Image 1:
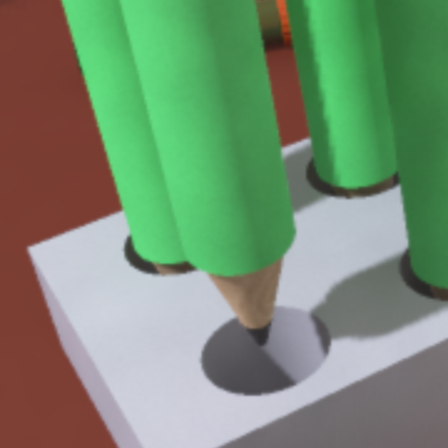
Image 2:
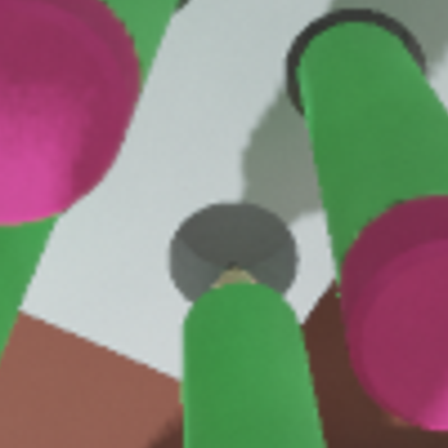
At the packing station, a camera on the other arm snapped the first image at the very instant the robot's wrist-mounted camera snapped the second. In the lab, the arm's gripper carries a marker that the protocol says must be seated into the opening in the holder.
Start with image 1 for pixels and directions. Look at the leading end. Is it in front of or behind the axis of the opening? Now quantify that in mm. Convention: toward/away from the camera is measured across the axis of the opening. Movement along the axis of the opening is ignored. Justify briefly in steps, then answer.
Image 1: leading end at [262, 342], opening at [265, 349]
Image 2: leading end at [233, 267], opening at [233, 260]
Let g be the gap along the axis, d the offset away from image 1's camera, and s the offset to the right in image 1
s ≈ -0.4 mm
In image 1 it looks 1.4 mm out along the axis: 0.76 g + 0.65 d = 1.4
In image 2 it looks 1.3 mm out along the axis: 0.39 g - 0.63 d - 0.67 s = 1.3
Solving: g = 2.1 mm, d = -0.3 mm
Final answer: 0.3 mm in front
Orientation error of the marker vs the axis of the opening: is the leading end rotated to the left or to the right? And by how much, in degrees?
1° left
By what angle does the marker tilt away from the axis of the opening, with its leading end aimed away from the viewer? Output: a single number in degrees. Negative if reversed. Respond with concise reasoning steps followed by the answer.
Leading end at [262, 342]
50 mm back along its center line: [211, 107]
If it were straight, that would be at [204, 96]
The difference has a component of 11.5 px toward the viewer
At about 3.31 px/mm, that's 11.5 / 3.31 = 3.5 mm
Its tail end leans asin(3.5 / 50) = 4° that way, so its leading end points away from the viewer
Final answer: 4
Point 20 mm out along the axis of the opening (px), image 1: [245, 259]
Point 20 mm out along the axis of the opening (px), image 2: [232, 308]
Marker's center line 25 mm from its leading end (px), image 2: [241, 336]
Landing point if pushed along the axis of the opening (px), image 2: [233, 263]
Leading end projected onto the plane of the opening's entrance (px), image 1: [264, 351]
